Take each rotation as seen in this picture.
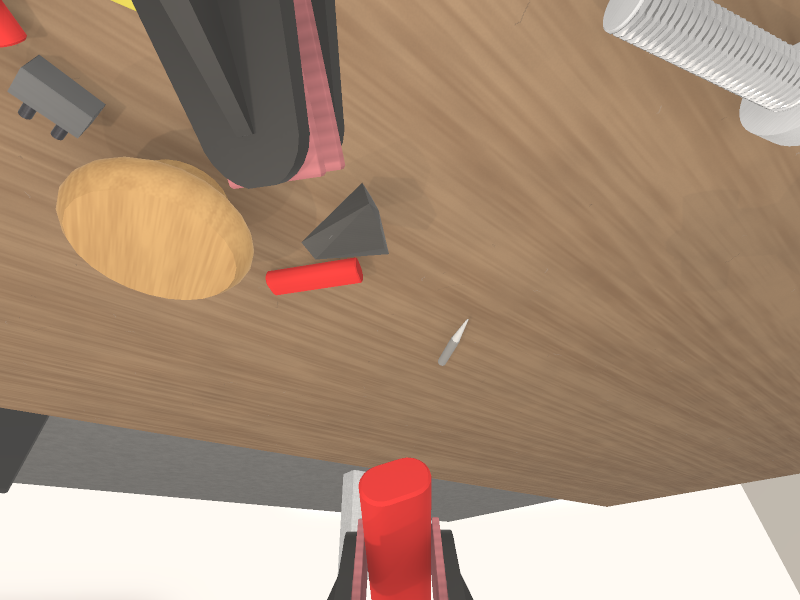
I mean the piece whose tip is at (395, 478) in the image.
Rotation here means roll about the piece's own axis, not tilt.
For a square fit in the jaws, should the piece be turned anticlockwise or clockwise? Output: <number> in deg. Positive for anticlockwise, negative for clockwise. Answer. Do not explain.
-19
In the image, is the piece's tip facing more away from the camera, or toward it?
toward
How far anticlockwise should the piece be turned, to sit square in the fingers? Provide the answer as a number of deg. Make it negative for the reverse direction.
-19
